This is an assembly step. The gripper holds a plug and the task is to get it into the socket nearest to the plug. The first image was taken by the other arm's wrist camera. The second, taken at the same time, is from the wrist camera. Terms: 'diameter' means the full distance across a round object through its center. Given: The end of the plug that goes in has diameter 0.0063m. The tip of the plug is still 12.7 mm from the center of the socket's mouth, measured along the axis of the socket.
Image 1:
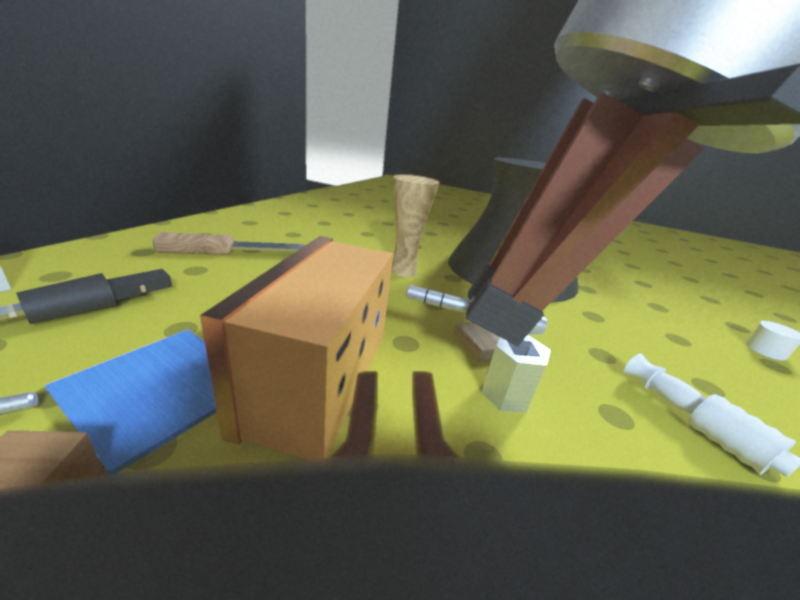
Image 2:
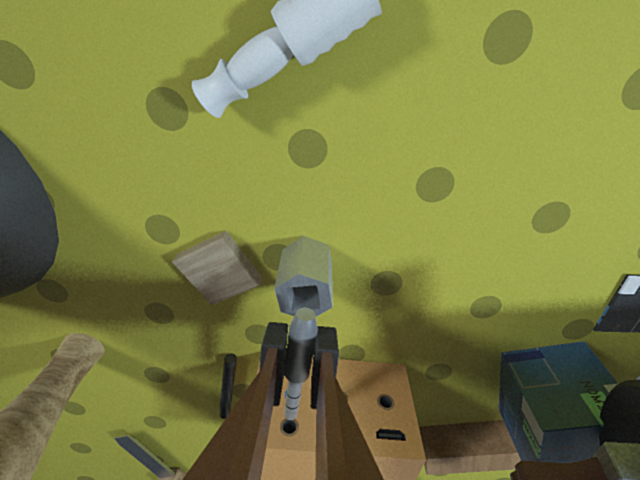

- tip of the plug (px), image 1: [406, 291]
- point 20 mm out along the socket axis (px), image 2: [291, 402]
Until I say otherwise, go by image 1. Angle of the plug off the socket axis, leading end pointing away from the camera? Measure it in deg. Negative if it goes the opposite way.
+1
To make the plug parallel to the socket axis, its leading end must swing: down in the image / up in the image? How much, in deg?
down, 3 degrees
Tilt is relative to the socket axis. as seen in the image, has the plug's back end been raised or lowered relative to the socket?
it's been lowered.
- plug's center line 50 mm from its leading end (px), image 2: [301, 338]
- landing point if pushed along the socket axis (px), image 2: [289, 429]
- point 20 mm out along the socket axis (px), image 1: [421, 296]
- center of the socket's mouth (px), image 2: [289, 426]
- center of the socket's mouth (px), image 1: [380, 288]
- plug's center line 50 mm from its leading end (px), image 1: [514, 318]
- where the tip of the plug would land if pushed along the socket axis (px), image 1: [381, 285]
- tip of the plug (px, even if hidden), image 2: [290, 414]
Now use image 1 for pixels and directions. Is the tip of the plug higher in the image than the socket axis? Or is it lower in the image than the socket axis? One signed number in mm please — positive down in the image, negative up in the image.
-1.2
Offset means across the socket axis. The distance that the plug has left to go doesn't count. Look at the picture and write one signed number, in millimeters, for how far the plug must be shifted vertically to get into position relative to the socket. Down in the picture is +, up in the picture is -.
+1.2 mm
